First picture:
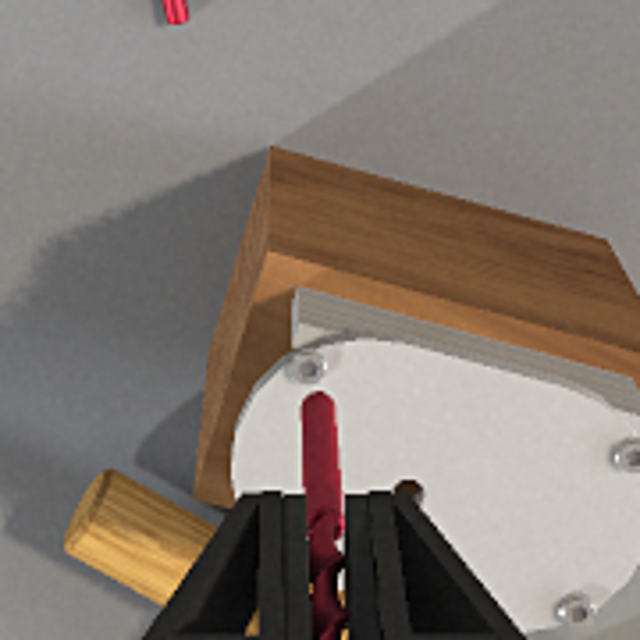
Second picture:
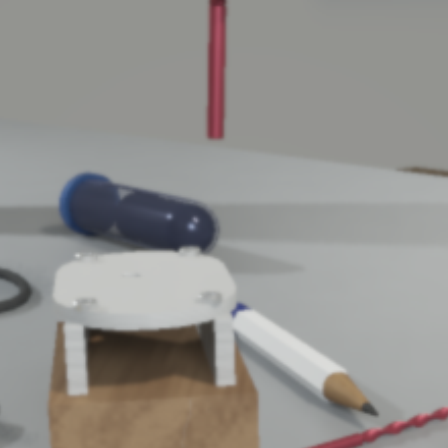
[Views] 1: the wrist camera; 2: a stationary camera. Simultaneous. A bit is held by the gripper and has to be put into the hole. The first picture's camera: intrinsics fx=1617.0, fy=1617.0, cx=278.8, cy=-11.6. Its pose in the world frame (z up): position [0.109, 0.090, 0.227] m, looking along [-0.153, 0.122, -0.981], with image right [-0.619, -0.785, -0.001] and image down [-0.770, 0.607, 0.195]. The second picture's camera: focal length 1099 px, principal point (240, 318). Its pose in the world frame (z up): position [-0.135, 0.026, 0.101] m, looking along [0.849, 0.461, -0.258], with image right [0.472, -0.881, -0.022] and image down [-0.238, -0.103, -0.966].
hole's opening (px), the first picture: (408, 495)
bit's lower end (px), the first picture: (318, 406)
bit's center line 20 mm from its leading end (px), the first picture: (323, 499)
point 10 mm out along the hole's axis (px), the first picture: (415, 541)
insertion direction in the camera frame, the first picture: [0.00, -0.20, 0.98]
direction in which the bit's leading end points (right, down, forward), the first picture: [0.00, -0.15, 0.99]
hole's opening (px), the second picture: (131, 274)
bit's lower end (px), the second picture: (215, 138)
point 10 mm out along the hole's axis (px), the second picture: (128, 220)
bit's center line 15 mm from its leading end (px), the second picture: (216, 59)
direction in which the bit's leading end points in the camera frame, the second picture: [-0.02, 0.97, 0.24]
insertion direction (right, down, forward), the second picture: [0.02, 0.97, 0.26]
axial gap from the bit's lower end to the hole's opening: 22.4 mm
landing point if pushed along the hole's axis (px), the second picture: (218, 252)
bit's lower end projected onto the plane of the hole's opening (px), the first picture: (313, 316)

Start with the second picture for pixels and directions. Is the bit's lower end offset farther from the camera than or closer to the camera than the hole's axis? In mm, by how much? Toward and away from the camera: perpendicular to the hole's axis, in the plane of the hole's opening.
17.6 mm farther

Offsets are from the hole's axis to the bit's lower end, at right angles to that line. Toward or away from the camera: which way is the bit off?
Away from the camera

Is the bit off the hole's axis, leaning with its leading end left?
yes

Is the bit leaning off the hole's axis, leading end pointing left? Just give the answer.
yes

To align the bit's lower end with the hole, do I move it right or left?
left

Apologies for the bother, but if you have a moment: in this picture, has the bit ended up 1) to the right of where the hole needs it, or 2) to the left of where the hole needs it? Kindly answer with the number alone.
1

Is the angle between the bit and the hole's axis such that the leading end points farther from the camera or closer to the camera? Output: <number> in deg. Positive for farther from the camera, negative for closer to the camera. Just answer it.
-1

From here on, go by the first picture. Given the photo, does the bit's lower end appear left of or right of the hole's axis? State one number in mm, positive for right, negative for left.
-8.4

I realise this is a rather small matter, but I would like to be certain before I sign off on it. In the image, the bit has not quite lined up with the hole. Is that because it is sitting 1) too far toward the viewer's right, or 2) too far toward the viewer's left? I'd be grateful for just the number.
2
